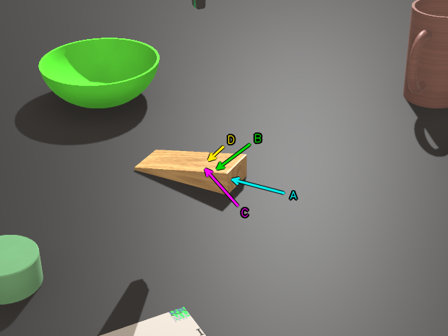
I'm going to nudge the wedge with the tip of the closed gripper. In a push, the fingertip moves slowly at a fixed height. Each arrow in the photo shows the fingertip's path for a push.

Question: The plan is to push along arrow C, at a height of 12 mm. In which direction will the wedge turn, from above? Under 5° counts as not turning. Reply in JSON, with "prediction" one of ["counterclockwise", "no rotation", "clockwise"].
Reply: {"prediction": "counterclockwise"}
